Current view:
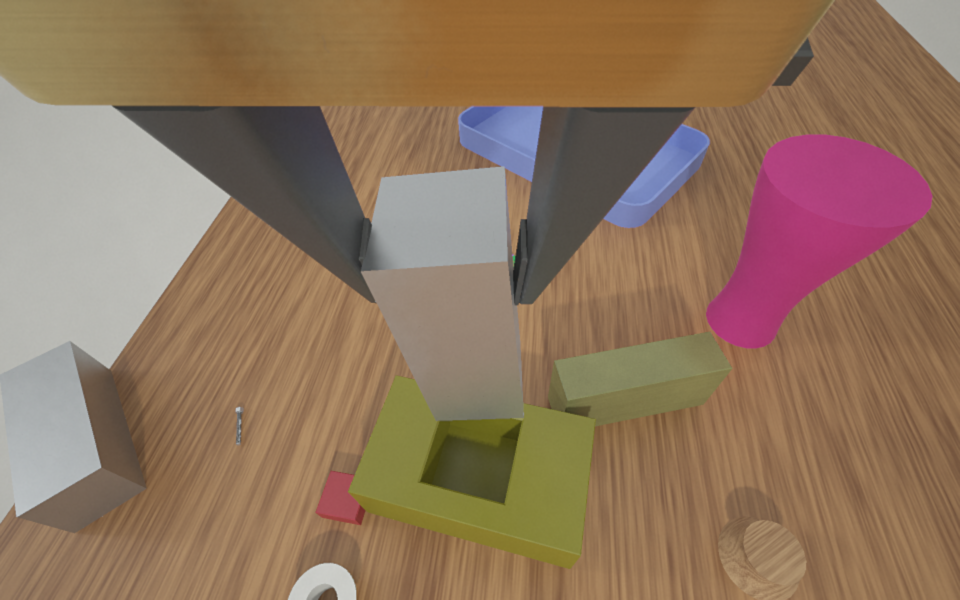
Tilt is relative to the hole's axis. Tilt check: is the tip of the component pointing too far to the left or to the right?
right

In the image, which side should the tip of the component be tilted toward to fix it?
Left

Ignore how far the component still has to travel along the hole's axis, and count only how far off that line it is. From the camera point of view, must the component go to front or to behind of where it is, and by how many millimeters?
To front, 17.9 mm

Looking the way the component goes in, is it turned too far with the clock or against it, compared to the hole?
Against it

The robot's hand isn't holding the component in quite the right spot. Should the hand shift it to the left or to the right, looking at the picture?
It should shift it to the left.

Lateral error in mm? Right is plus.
7.9 mm
